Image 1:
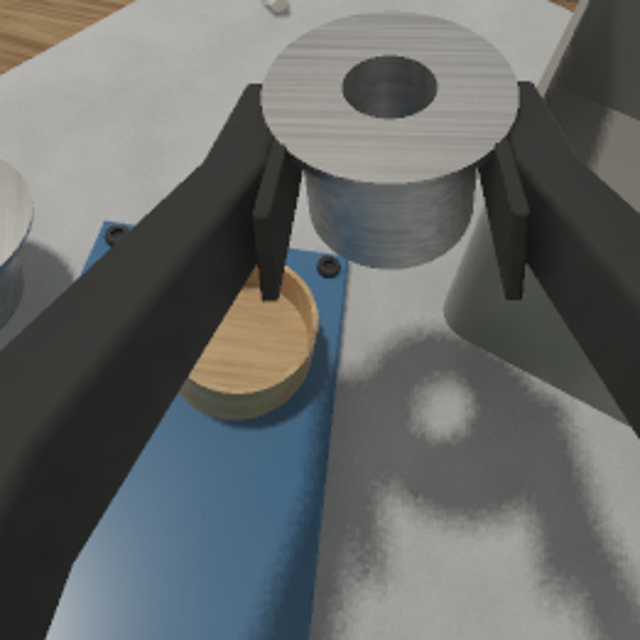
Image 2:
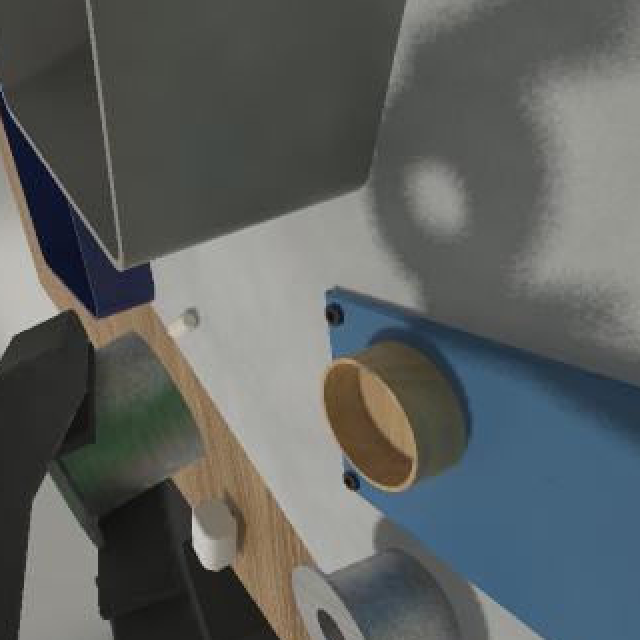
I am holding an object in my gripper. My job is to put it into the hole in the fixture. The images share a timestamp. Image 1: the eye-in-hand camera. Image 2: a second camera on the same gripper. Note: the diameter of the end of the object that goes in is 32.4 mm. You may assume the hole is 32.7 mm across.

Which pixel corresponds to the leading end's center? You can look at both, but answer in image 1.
(390, 199)
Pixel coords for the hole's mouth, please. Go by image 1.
(243, 318)
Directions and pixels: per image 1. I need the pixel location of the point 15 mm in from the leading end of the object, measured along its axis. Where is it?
(390, 146)
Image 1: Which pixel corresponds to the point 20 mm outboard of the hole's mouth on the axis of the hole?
(247, 268)
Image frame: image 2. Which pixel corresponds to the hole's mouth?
(363, 424)
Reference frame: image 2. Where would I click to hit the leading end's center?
(165, 393)
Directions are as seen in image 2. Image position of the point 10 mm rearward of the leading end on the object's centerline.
(127, 415)
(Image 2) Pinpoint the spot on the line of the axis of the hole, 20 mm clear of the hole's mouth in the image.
(292, 453)
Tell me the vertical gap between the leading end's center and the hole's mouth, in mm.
47
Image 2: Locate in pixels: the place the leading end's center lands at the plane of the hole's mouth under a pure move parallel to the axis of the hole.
(349, 325)
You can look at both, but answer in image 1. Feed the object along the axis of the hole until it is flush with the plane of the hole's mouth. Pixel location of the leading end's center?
(355, 326)
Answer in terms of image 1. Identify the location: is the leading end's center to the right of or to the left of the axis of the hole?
Right
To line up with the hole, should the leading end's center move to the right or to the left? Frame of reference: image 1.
Left
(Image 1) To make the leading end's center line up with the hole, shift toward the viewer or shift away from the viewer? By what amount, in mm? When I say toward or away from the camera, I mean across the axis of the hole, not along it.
3 mm toward
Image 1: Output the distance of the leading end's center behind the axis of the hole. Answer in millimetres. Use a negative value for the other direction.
3
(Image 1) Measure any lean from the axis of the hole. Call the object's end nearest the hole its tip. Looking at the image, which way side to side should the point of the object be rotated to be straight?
Left
